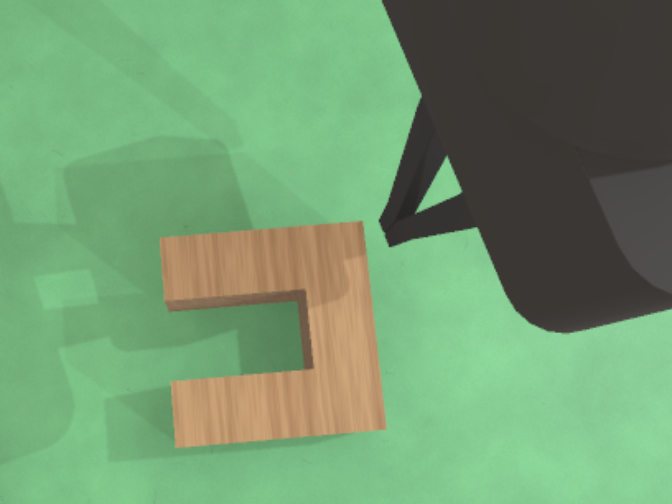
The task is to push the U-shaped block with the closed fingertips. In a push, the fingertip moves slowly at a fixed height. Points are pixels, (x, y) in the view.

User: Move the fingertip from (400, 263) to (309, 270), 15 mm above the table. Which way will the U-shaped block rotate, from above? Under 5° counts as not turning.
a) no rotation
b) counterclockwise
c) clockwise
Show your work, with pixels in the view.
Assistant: In the view, it goes mostly left.
The center of mass is at (279, 335).
The push's line passes above the center of mass.
Pushing left, above the center of mass, turns it counterclockwise.
Answer: b
